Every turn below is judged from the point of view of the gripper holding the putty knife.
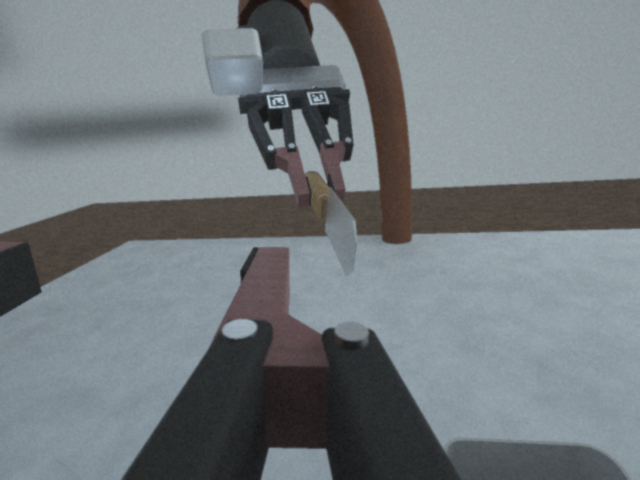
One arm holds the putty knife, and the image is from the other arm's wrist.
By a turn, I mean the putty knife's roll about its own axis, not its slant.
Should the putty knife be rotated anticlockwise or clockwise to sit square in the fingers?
Clockwise
